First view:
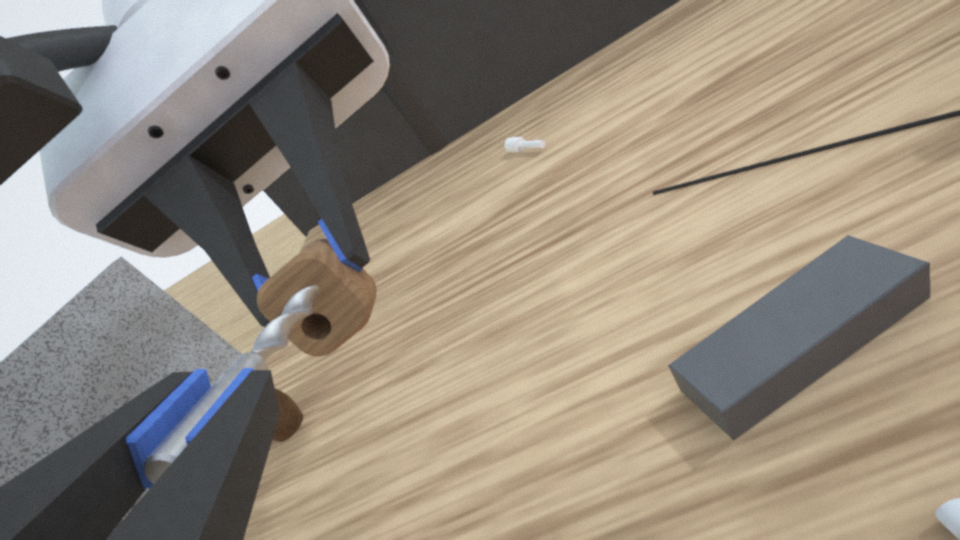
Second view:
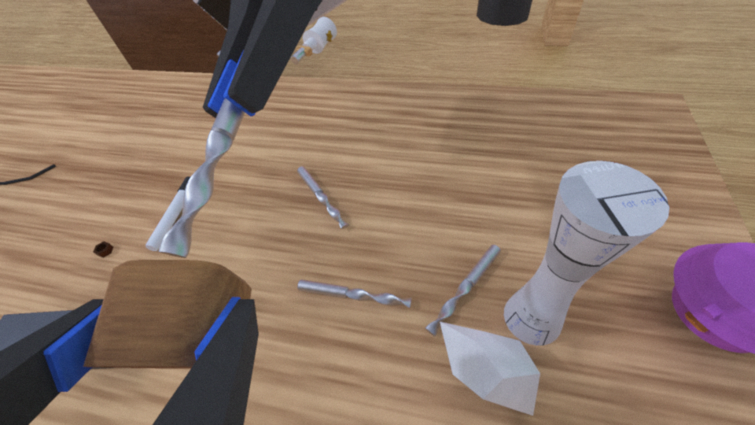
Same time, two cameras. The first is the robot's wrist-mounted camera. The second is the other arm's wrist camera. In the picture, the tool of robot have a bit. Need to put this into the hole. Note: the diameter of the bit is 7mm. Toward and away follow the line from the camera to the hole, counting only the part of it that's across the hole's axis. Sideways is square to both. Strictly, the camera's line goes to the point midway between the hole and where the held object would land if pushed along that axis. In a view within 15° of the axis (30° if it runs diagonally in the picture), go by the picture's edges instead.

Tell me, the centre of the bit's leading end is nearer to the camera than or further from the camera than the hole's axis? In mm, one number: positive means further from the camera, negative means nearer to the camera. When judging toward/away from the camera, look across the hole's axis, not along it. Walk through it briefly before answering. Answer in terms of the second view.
The second view: leading end at [172, 254], hole at [213, 279]
The first view: leading end at [310, 294], hole at [316, 327]
Let g be the gap along the axis, d the offset away from the second view's camera, and s the offset to the right in the second view
s ≈ -11.1 mm
In the second view it looks 5.2 mm out along the axis: 0.98 g - 0.22 d - 0.01 s = 5.2
In the first view it looks -6.1 mm across the axis (right is positive): 0.99 d + 0.14 s = -6.1
Solving: g = 4.2 mm, d = -4.6 mm
Final answer: -4.6
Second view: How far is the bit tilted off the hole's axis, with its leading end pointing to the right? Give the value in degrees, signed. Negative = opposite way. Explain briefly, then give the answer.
Leading end at [172, 254]
30 mm back along its center line: [212, 158]
If it were straight, that would be at [195, 156]
The difference has a component of 17.0 px to the right
At about 3.79 px/mm, that's 17.0 / 3.79 = 4.5 mm
Its tail end leans asin(4.5 / 30) = 9° that way, so its leading end points to the left
Final answer: -9
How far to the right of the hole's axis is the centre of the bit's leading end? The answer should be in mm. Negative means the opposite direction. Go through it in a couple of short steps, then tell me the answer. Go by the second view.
Leading end at [172, 254], hole at [213, 279]
Gap along the axis ≈ 4.2 mm
Pushed straight in, it lands at [168, 270]
Its miss has a component of 45.9 px to the left
Scale that way ≈ 4.14 px/mm
Offset = 45.9 / 4.14 = 11.1 mm
Final answer: -11.1
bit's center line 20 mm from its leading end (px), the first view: [284, 326]
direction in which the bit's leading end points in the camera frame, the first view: [-0.01, -0.36, 0.93]
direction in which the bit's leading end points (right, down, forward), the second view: [-0.16, 0.90, -0.41]
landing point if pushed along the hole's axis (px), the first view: [313, 290]
